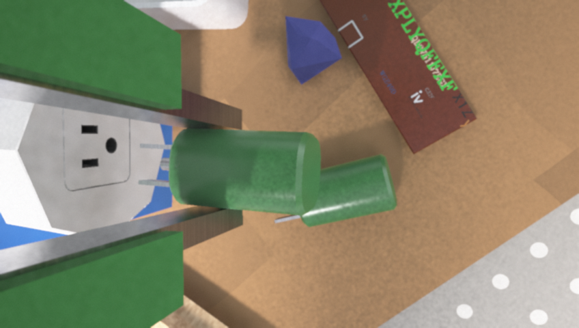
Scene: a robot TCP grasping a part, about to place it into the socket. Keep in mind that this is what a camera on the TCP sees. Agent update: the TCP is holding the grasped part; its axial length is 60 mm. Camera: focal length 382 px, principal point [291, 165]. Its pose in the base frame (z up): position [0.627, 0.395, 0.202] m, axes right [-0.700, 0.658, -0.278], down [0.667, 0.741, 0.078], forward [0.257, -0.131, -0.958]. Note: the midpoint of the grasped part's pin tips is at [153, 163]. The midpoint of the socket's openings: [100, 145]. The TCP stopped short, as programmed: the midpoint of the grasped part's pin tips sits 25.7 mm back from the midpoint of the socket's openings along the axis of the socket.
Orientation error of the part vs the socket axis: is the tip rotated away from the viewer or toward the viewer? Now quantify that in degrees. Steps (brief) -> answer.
Tip at [153, 163]
50 mm back along its center line: [283, 172]
If it were straight, that would be at [283, 172]
The difference has a component of 0.0 px toward the viewer
At about 0.89 px/mm, that's 0.0 / 0.89 = 0.0 mm
Its rear end leans asin(0.0 / 50) = 0° that way
Answer: 0°

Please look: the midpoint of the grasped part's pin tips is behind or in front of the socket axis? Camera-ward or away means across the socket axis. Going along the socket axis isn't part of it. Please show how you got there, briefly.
Tip at [153, 163], socket at [100, 145]
Gap along the axis ≈ 25.7 mm
Pushed straight in, it lands at [96, 160]
Its miss has a component of 3.6 px toward the viewer
Scale that way ≈ 1.96 px/mm
Offset = 3.6 / 1.96 = 1.8 mm
Answer: In front

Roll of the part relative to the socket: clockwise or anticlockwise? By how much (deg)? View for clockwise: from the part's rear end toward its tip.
Clockwise, 4°

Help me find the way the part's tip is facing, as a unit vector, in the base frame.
[0.71, -0.71, 0.00]
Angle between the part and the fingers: 89°
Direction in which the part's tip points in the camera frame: [-0.96, -0.06, 0.27]
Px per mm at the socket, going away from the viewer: 1.9
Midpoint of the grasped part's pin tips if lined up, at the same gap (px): [157, 148]
